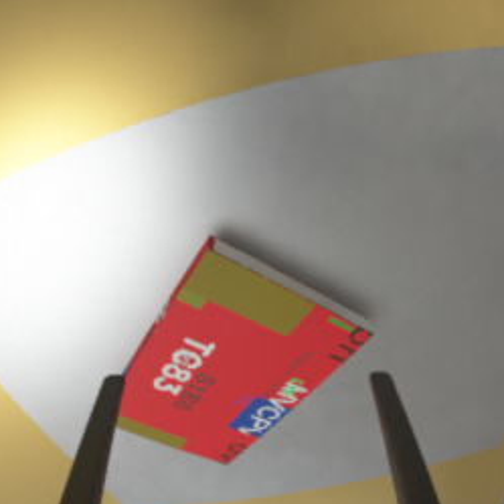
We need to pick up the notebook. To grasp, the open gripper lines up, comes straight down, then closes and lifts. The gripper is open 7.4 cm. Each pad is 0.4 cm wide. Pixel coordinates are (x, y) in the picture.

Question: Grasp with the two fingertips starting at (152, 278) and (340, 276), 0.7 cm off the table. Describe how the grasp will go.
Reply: It slips out as the fingers close.
